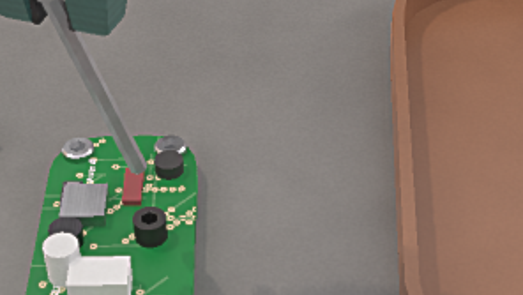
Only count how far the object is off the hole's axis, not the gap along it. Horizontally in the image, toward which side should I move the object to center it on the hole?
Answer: The right.
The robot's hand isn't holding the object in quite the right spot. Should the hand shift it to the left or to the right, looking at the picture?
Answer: It should shift it to the right.
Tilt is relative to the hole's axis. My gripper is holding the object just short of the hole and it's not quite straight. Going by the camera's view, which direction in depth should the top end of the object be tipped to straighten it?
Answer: Away from the camera
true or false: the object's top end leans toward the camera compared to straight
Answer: true
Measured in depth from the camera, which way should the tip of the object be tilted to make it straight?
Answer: Toward the camera
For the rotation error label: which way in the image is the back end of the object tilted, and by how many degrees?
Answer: Left, 15°
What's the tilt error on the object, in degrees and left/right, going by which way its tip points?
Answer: 15° right
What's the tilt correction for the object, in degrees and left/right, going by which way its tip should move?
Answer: 15° left
